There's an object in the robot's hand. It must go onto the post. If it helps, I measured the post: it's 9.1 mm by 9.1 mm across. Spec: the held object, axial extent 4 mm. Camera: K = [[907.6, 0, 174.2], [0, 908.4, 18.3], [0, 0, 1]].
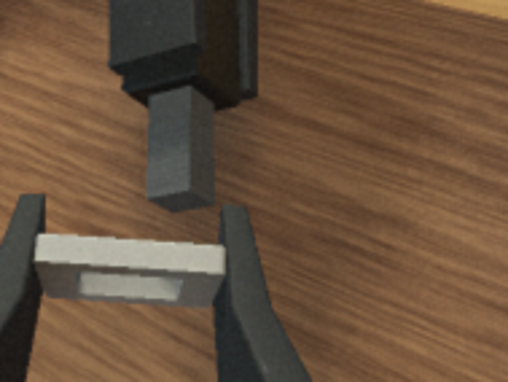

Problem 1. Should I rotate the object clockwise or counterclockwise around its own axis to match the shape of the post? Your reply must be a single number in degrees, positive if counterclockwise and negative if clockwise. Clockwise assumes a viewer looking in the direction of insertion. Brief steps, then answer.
Across its leading end, its midline runs from (43, 255) to (217, 267)
Matched to the post, that would run from (61, 267) to (206, 254)
So it's rolled about 35° clockwise
So: 35
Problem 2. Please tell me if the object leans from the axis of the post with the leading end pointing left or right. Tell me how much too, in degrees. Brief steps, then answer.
Leading end at (130, 261)
10 mm back along its center line: (125, 322)
If it were straight, that would be at (128, 321)
The difference has a component of 2.4 px left
At about 6.05 px/mm, that's 2.4 / 6.05 = 0.4 mm
Its tail end leans asin(0.4 / 10) = 2° that way, so its leading end points right
So: 2° right
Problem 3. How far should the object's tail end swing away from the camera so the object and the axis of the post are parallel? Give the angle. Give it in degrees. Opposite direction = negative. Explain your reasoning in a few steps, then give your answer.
Leading end at (130, 261)
10 mm back along its center line: (125, 322)
If it were straight, that would be at (128, 321)
The difference has a component of 0.8 px away from the camera
At about 1.39 px/mm, that's 0.8 / 1.39 = 0.6 mm
Its tail end leans asin(0.6 / 10) = 3° that way, so its leading end points towards the camera
So: -3
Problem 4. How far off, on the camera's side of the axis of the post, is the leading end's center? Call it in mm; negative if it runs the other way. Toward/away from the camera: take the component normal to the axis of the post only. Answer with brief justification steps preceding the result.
Leading end at (130, 261), post at (180, 202)
Gap along the axis ≈ 12.4 mm
Pushed straight on, it lands at (133, 191)
Its miss has a component of 9.0 px towards the camera
Scale that way ≈ 1.93 px/mm
Offset = 9.0 / 1.93 = 4.7 mm
So: 4.7
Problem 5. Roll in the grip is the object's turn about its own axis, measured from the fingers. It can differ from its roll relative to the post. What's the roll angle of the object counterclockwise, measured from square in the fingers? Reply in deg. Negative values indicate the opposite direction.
0
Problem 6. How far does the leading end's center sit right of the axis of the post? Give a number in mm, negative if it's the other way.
-8.6
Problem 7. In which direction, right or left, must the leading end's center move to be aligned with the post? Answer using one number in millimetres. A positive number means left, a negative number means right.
-8.6
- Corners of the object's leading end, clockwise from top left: (36, 232), (227, 245), (209, 285), (48, 274)
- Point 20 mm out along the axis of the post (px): (179, 314)
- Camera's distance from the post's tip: 16.9 cm
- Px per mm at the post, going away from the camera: 1.9
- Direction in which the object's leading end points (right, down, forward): [0.05, -0.88, 0.47]
